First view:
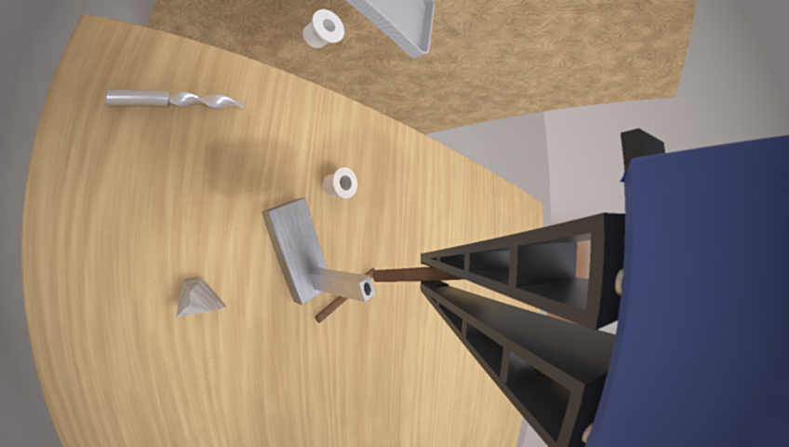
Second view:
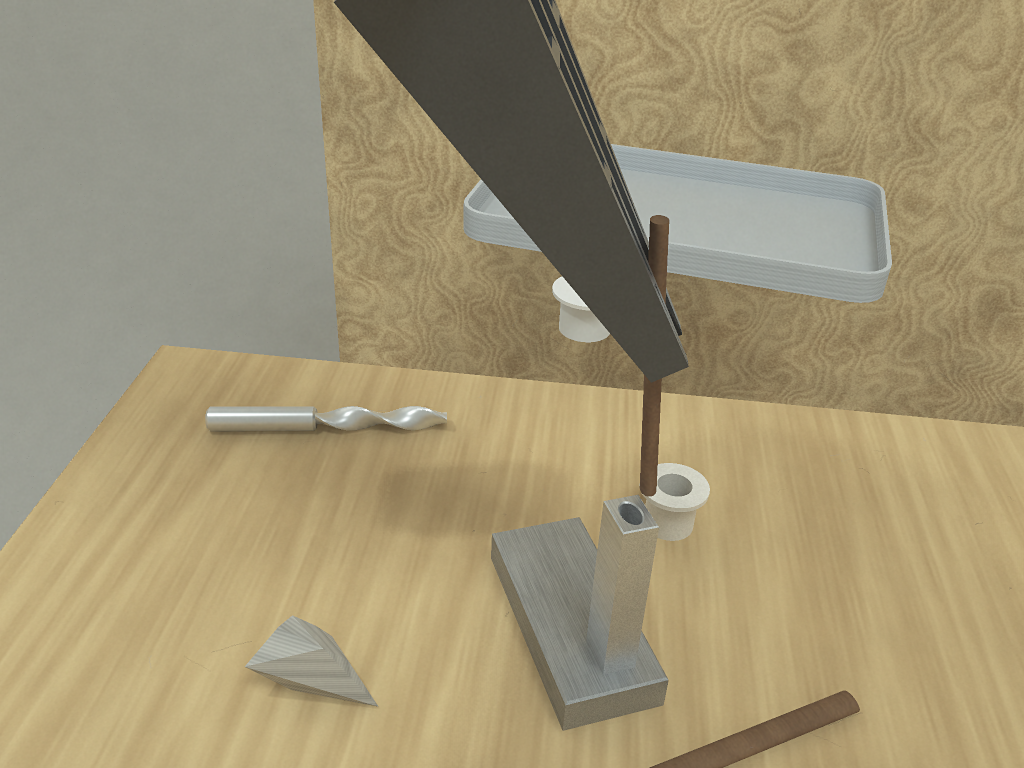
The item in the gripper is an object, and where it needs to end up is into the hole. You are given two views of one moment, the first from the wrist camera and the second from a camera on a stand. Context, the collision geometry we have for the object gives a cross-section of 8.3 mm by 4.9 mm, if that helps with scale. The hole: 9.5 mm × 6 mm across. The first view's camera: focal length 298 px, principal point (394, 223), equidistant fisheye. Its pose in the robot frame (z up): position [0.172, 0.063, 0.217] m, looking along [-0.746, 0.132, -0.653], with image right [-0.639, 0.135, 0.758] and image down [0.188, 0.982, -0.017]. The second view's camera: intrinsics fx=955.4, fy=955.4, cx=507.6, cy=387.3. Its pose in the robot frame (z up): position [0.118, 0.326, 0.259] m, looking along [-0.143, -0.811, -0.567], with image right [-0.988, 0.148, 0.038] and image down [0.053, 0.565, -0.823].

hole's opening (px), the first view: (367, 288)
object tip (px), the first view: (375, 276)
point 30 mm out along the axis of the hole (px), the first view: (402, 295)
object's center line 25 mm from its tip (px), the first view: (402, 275)
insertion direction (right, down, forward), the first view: [-0.76, 0.02, 0.65]
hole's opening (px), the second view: (631, 512)
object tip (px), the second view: (648, 488)
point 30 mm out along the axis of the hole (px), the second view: (643, 429)
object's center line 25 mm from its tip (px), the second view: (651, 413)
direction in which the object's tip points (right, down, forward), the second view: [0.03, 0.89, 0.45]
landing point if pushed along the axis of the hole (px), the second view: (647, 494)
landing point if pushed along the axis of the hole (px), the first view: (372, 275)
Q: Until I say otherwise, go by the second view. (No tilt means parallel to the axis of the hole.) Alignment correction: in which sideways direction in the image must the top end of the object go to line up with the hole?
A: Right
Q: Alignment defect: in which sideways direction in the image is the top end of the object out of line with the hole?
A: Left
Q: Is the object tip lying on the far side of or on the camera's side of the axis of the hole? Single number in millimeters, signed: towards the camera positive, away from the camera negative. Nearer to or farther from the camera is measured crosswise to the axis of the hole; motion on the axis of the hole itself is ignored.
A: -9
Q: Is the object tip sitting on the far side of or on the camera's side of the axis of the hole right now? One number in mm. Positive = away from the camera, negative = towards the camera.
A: 9
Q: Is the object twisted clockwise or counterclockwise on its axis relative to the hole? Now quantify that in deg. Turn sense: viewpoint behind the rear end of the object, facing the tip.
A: 20° clockwise
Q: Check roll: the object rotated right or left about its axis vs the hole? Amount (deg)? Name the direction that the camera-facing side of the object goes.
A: 20° left
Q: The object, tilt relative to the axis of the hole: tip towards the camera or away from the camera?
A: towards
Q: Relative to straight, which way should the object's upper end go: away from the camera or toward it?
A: Its upper end should go toward the camera.
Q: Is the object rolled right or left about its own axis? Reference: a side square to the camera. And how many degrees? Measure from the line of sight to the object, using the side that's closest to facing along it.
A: 6° right
